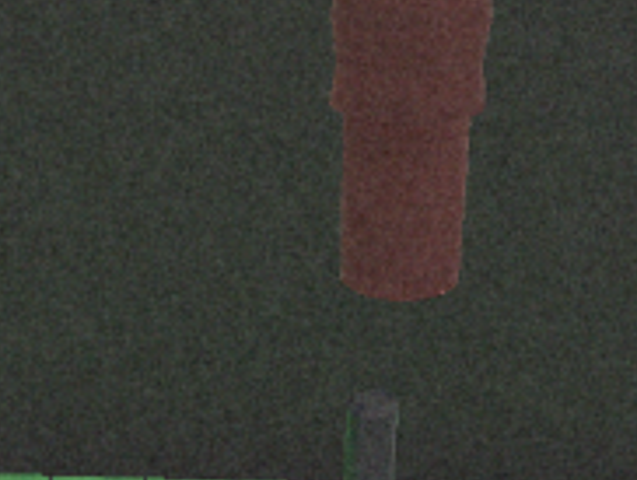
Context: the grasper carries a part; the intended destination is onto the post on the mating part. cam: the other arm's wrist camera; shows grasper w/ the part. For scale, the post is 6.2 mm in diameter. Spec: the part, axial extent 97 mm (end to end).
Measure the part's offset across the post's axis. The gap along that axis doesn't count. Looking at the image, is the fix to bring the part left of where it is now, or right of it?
The fix is to bring it left.
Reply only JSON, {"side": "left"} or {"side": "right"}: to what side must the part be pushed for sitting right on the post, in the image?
{"side": "left"}
